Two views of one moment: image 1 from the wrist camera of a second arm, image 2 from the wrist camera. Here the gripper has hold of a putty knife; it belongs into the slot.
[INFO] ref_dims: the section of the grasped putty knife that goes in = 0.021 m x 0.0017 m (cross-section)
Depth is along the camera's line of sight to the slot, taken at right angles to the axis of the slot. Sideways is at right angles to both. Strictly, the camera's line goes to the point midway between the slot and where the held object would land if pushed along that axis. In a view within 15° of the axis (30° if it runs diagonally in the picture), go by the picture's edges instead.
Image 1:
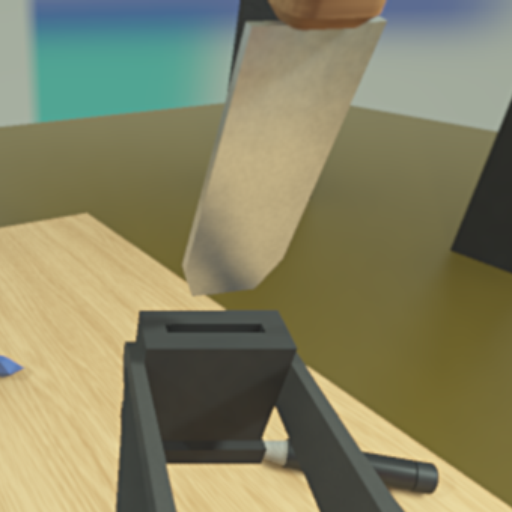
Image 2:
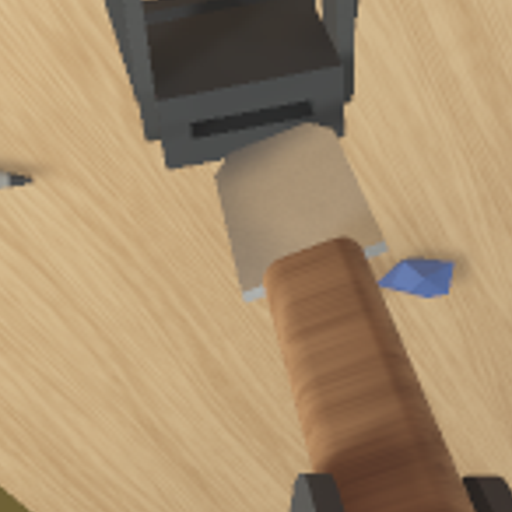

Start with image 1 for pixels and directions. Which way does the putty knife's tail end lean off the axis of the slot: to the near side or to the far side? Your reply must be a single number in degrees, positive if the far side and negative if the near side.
-7
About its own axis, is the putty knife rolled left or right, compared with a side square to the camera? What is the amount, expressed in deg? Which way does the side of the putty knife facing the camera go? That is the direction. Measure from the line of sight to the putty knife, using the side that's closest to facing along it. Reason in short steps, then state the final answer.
Across its tip, its midline runs from (191, 295) to (253, 287)
Square to the camera, that would run from (190, 281) to (256, 301)
So it's rolled about 36° right
Final answer: right, 36°
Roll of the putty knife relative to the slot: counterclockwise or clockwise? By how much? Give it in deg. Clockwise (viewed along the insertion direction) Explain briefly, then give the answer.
Across its tip, its midline runs from (191, 295) to (253, 287)
Matched to the slot, that would run from (189, 290) to (255, 292)
So it's rolled about 12° counterclockwise
Final answer: counterclockwise, 12°
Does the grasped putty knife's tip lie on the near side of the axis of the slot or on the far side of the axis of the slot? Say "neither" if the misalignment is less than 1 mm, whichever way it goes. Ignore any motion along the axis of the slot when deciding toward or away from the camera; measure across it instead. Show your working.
Image 1: tip at (222, 291), slot at (215, 328)
Image 2: tip at (268, 140), slot at (252, 119)
Let g be the gap along the axis, d the offset away from image 1's camera, and s the offset to the right in image 1
s ≈ -0.3 mm
In image 1 it looks 8.0 mm out along the axis: 0.8 g + 0.6 d = 8.0
In image 2 it looks 1.5 mm across the axis (right is positive): -0.53 d - 0.85 s = 1.5
Solving: g = 11.8 mm, d = -2.3 mm
Final answer: near side
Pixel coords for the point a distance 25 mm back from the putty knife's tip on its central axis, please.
(259, 186)
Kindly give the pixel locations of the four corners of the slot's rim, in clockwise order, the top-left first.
(165, 324), (261, 324), (265, 333), (167, 333)
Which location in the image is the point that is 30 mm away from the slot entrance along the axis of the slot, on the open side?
(245, 206)
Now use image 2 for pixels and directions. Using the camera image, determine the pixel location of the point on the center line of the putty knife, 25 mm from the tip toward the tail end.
(288, 198)
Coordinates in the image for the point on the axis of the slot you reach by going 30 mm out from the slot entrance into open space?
(281, 206)
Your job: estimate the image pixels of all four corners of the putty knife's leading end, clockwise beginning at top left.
(229, 153), (307, 122), (308, 126), (230, 157)
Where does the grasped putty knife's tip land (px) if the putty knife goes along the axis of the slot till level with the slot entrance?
(257, 108)
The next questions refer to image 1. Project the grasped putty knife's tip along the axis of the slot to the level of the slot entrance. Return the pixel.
(212, 334)
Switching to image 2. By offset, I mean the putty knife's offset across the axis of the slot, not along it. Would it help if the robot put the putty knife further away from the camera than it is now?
Yes
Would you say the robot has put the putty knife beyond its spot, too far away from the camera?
No
